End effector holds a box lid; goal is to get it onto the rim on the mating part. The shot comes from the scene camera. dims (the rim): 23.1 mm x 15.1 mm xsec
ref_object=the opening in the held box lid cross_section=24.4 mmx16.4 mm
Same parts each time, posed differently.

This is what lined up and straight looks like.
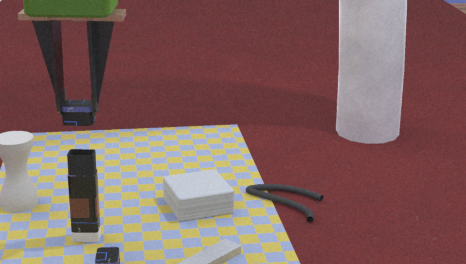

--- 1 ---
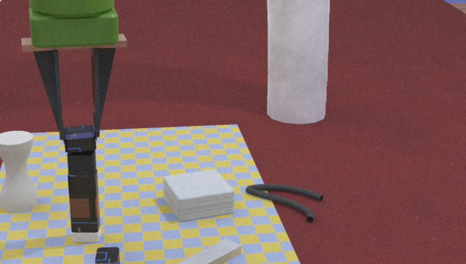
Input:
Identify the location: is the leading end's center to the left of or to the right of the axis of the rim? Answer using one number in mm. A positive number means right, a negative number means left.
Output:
-0.4

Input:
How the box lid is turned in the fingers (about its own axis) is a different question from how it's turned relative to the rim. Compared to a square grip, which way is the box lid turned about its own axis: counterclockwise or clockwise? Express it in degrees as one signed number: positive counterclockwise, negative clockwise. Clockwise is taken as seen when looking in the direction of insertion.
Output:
-1.5

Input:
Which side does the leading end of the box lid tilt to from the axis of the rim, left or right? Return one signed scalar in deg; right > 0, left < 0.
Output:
1.9

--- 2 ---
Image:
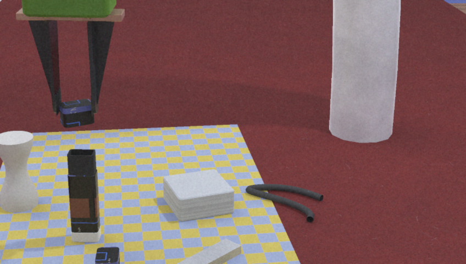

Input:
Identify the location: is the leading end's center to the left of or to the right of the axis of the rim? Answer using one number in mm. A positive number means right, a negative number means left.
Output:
-1.6

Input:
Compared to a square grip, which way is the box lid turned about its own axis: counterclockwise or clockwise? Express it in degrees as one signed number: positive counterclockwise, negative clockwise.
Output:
24.7

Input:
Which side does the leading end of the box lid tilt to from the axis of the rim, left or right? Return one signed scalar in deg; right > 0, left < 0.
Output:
1.5

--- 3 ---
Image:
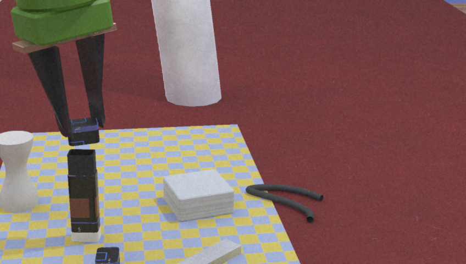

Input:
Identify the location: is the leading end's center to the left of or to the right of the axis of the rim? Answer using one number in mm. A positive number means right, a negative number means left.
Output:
2.8

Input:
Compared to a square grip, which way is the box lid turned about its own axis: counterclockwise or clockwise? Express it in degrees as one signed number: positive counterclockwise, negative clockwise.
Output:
-23.1

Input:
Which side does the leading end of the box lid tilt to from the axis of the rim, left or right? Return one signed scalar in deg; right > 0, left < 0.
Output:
2.5
